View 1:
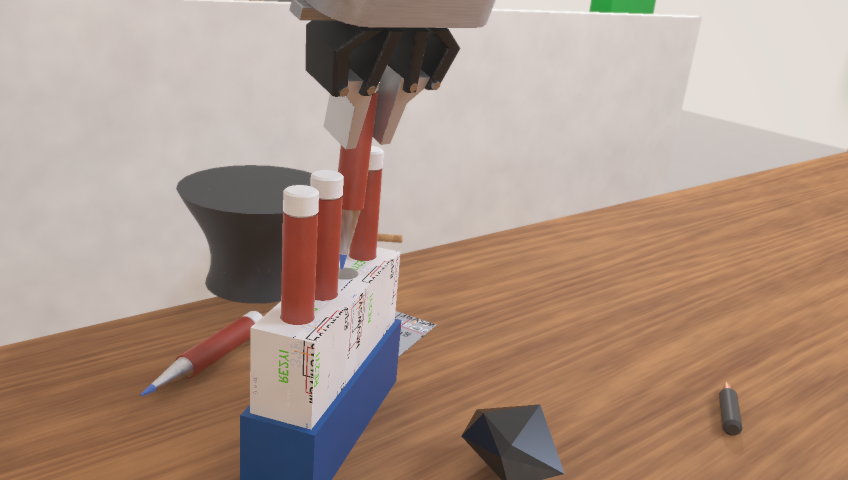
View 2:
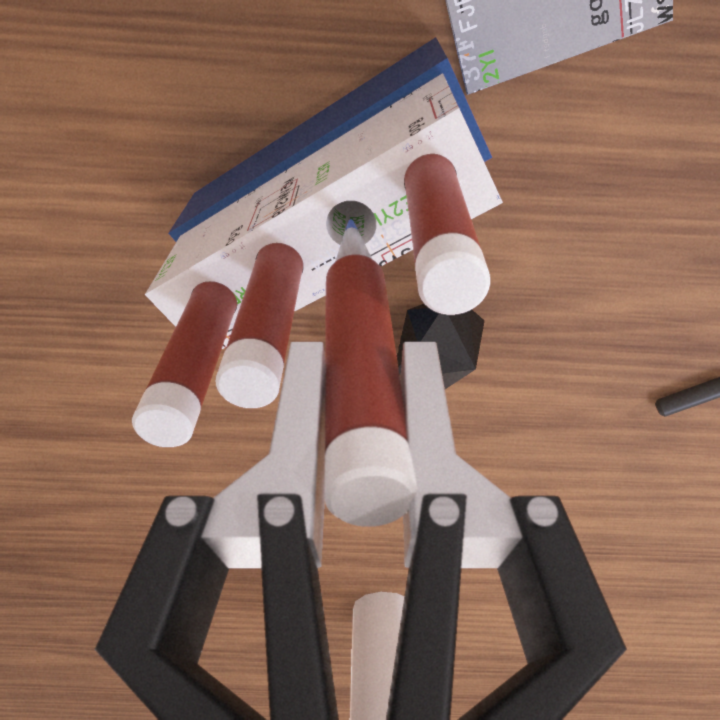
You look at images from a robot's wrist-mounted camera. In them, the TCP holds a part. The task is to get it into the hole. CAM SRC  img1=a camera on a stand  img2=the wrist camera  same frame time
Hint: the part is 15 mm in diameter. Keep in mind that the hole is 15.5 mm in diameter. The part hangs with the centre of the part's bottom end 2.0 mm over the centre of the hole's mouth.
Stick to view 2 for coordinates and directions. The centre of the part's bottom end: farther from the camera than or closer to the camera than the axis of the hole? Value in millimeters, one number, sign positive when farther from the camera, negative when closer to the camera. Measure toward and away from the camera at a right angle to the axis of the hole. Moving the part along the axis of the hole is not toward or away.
-2
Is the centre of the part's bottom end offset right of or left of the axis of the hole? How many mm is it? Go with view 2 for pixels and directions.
0 mm
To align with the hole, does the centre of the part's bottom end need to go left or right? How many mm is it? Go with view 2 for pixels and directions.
0 mm
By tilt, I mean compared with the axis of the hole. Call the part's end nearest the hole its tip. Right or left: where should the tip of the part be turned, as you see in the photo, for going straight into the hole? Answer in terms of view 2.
right
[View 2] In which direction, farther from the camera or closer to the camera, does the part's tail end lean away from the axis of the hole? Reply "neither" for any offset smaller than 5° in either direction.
neither
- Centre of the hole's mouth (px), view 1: (343, 273)
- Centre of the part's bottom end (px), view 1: (341, 268)
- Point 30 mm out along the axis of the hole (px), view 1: (346, 219)
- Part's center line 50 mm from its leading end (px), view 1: (352, 177)
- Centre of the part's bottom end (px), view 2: (350, 221)
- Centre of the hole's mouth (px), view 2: (351, 224)
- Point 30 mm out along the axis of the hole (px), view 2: (348, 272)
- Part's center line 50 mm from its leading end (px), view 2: (357, 314)
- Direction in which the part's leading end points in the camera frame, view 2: [-0.06, -0.63, 0.78]
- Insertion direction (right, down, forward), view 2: [0.00, -0.62, 0.79]
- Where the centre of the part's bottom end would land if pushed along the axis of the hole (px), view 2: (351, 219)
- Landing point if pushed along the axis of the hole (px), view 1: (341, 272)
